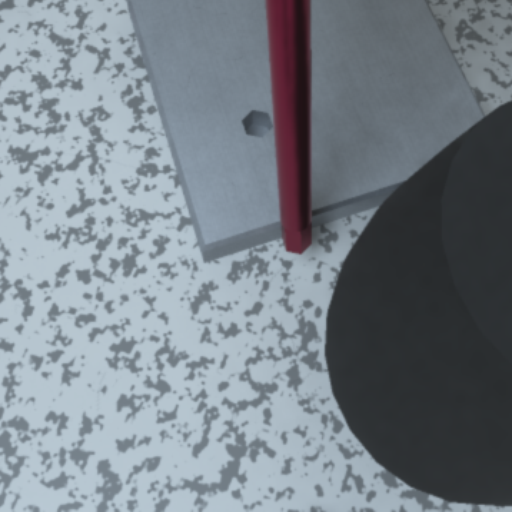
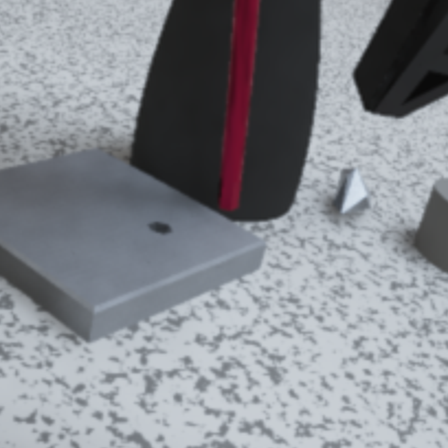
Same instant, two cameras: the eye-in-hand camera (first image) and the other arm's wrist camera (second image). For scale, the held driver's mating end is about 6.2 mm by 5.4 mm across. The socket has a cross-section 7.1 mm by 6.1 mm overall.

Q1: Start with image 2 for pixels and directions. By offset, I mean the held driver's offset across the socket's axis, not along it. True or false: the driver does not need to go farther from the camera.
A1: True
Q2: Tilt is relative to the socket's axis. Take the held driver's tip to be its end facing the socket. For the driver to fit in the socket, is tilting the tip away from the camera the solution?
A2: No
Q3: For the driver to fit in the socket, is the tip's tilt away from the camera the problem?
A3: Yes
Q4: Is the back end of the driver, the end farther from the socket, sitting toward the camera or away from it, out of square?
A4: Toward the camera
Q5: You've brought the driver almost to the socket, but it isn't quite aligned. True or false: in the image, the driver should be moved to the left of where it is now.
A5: True
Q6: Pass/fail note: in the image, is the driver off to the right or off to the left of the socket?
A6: Off to the right
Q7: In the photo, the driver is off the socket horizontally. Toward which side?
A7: The right side
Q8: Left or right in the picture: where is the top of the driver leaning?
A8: Left
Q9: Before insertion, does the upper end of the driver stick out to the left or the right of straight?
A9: left
